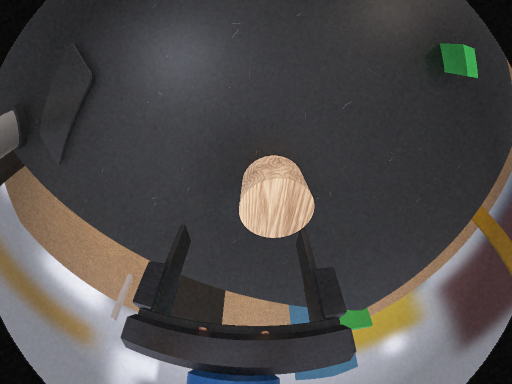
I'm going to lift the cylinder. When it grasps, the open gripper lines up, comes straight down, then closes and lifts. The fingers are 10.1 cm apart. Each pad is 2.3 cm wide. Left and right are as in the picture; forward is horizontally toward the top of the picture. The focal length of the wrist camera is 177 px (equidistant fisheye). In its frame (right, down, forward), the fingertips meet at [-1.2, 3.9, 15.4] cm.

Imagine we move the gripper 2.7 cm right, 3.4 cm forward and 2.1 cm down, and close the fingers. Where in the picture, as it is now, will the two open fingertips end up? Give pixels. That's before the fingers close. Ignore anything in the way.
[215, 190] and [327, 192]

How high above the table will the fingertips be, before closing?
1.8 cm

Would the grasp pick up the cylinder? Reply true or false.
true

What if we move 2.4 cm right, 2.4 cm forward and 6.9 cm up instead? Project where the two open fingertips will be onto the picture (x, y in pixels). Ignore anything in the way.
[186, 292] and [358, 287]

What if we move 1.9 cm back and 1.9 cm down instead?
[197, 232] and [291, 234]
